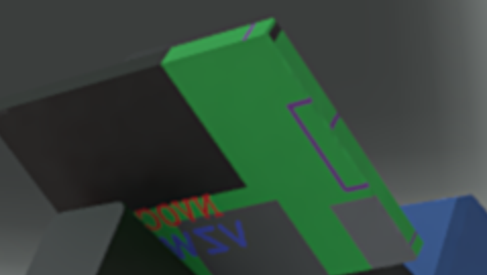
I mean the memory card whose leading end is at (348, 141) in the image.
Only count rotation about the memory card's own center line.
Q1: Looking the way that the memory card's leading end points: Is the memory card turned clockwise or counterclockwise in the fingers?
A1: counterclockwise
